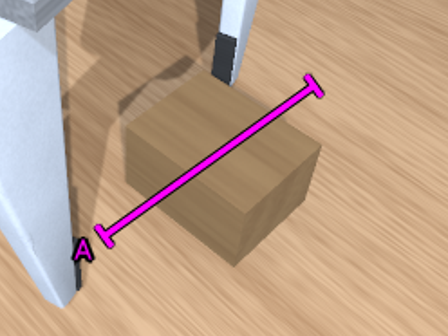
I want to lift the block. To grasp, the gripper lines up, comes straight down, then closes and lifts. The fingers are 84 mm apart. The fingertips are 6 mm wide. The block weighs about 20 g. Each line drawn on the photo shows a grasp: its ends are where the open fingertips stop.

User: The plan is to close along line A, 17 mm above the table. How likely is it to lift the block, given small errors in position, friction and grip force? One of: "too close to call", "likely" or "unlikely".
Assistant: likely
